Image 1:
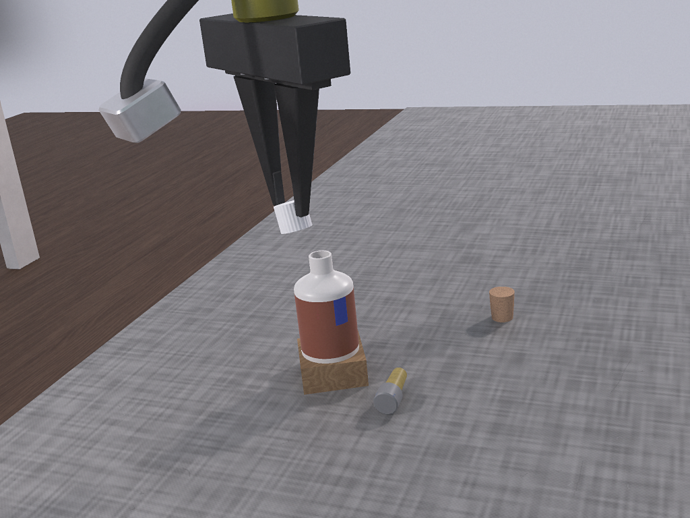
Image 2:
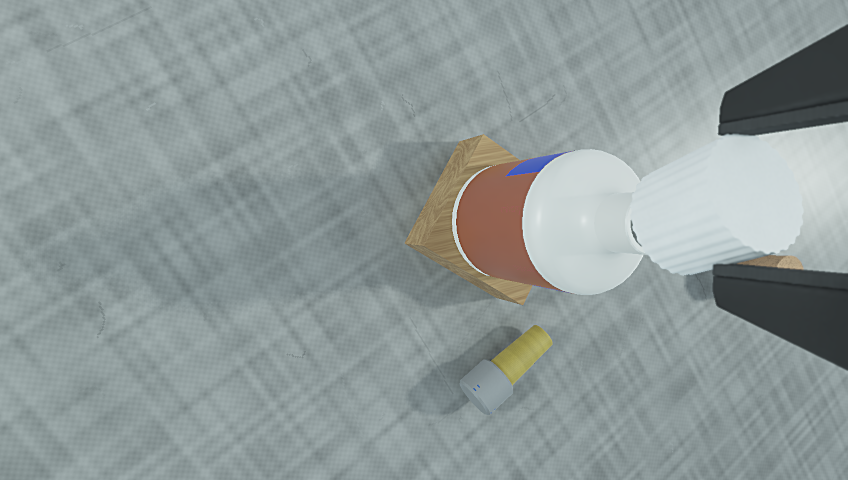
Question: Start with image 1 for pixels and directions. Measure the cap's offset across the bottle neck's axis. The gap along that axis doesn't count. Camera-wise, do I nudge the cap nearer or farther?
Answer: farther
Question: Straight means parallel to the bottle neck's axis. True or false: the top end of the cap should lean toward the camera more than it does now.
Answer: True
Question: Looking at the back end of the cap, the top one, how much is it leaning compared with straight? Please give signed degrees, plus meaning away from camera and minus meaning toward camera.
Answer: +14°
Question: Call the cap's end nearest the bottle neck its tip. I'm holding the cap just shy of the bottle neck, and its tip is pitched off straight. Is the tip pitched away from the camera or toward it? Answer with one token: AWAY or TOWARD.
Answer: TOWARD
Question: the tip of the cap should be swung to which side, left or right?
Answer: left
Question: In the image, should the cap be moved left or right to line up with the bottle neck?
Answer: Right
